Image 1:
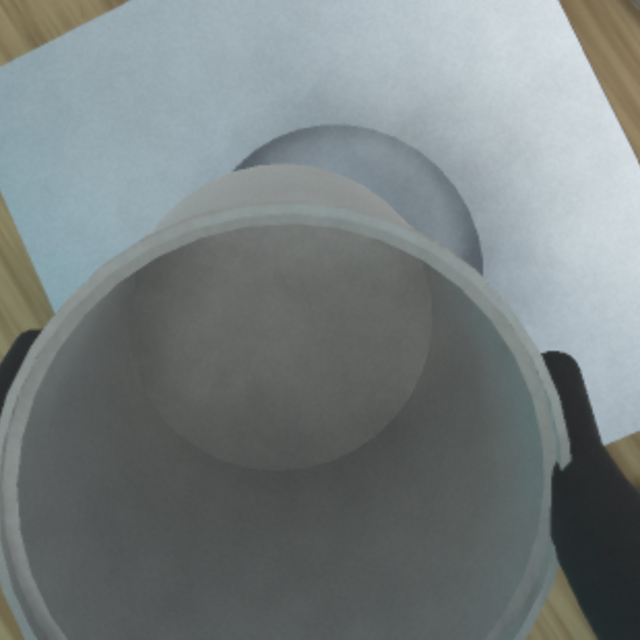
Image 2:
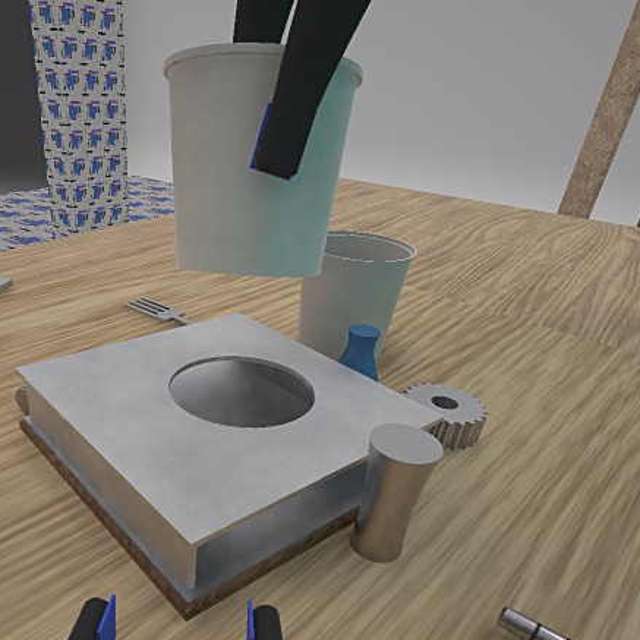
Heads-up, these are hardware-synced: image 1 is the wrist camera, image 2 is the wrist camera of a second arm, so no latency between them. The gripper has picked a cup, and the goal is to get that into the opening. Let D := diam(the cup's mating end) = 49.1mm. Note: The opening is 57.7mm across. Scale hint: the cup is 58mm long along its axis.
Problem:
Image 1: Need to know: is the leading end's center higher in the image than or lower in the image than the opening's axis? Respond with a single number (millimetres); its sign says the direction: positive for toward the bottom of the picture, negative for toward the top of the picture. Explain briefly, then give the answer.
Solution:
Leading end at [281, 319], opening at [337, 269]
Gap along the axis ≈ 47.1 mm
Pushed straight in, it lands at [332, 258]
Its miss has a component of 11.5 px toward the top of the picture
Scale that way ≈ 5.05 px/mm
Offset = 11.5 / 5.05 = 2.3 mm
Answer: -2.3

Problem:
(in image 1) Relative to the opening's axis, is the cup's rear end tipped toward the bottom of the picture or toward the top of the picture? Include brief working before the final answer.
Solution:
Leading end at [281, 319]
50 mm back along its center line: [284, 459]
If it were straight, that would be at [186, 436]
The difference has a component of 22.1 px toward the bottom of the picture
At about 9.02 px/mm, that's 22.1 / 9.02 = 2.5 mm
Its rear end leans asin(2.5 / 50) = 3° that way, so its leading end points toward the top of the picture
Answer: down

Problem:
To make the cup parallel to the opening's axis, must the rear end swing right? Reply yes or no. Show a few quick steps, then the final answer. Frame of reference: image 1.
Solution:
Leading end at [281, 319]
50 mm back along its center line: [284, 459]
If it were straight, that would be at [186, 436]
The difference has a component of 95.6 px right
At about 8.76 px/mm, that's 95.6 / 8.76 = 10.9 mm
Its rear end leans asin(10.9 / 50) = 13° that way, so its leading end points left
Answer: no
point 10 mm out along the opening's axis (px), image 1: [328, 281]
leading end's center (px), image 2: [247, 269]
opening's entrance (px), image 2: [241, 388]
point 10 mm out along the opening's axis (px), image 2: [243, 365]
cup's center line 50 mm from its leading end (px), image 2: [260, 103]
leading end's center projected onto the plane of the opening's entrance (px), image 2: [236, 389]
